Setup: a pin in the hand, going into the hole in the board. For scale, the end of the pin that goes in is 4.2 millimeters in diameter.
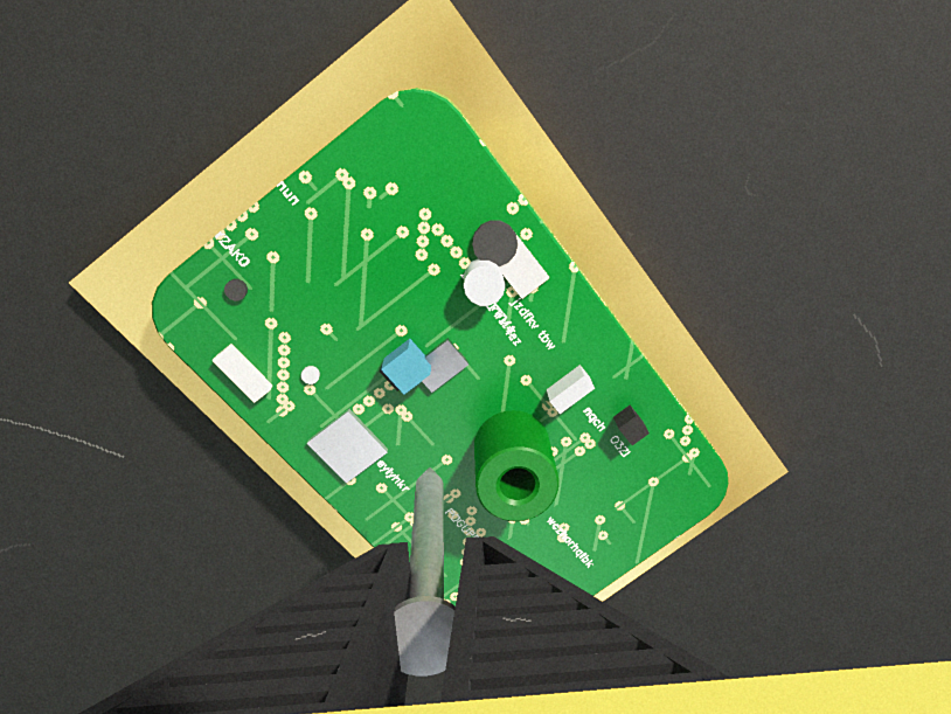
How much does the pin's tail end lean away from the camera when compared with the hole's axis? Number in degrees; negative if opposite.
-3
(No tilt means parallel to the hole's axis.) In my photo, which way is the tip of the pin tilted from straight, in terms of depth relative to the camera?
Away from the camera
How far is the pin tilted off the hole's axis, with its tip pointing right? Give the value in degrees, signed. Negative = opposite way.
-1
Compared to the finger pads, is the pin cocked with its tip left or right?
left
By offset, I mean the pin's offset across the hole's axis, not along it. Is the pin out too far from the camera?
No
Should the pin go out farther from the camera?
Yes
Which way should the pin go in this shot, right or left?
It should go right.
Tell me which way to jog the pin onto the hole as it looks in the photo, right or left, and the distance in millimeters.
Right, 14 millimeters
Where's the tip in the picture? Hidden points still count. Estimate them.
x=430, y=469
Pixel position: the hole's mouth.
x=517, y=485
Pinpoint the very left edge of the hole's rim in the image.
x=499, y=486
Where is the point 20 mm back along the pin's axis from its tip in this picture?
x=428, y=526
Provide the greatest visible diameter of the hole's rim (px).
36
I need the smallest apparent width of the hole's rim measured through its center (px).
32
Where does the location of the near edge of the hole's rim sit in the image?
x=517, y=469
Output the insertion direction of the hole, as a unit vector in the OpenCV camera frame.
[-0.12, -0.35, 0.93]
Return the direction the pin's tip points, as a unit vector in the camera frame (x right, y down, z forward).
[-0.14, -0.29, 0.95]
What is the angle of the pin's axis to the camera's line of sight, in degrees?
23
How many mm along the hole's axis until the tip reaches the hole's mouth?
7 mm
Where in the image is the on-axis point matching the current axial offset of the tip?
x=520, y=506
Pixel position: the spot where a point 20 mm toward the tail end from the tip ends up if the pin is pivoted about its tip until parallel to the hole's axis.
x=425, y=534
